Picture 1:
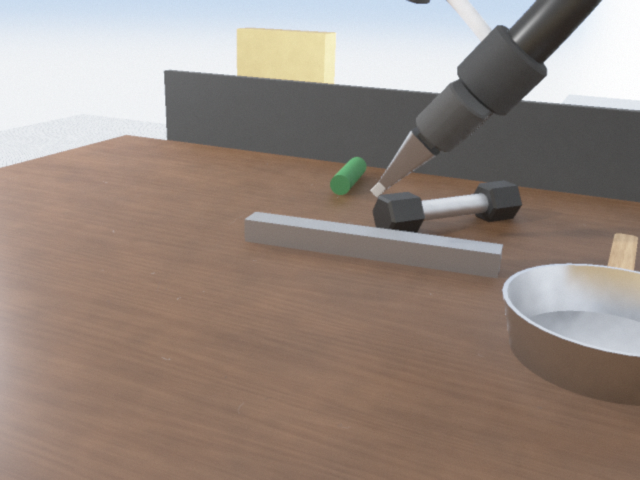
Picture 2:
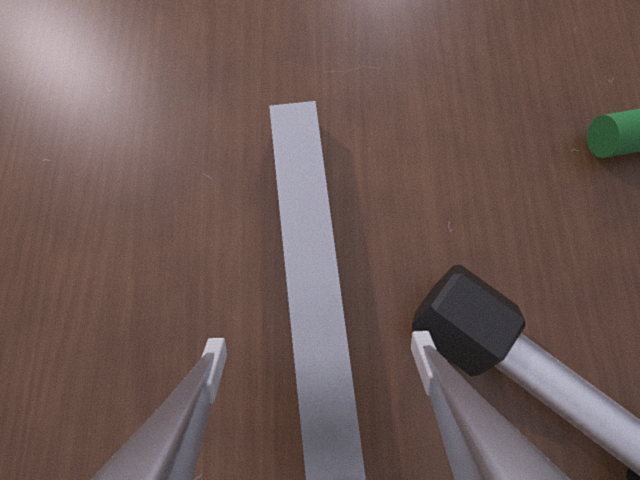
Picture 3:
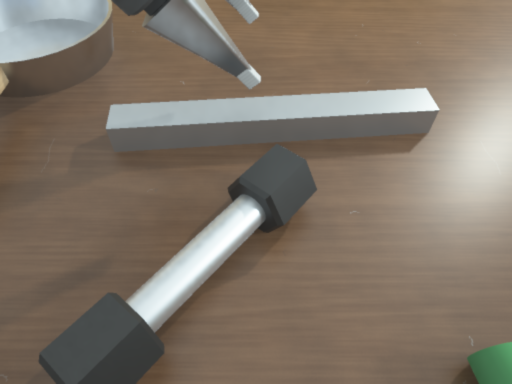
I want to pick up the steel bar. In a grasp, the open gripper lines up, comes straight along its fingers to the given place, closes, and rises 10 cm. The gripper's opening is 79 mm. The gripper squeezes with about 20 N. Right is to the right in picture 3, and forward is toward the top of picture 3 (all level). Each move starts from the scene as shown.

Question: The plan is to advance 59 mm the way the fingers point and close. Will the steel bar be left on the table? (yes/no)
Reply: yes

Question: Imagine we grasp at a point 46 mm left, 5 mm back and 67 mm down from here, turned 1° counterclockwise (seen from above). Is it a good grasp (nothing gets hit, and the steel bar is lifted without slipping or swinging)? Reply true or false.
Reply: false

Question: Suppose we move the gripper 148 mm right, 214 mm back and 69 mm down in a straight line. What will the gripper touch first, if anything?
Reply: The rod
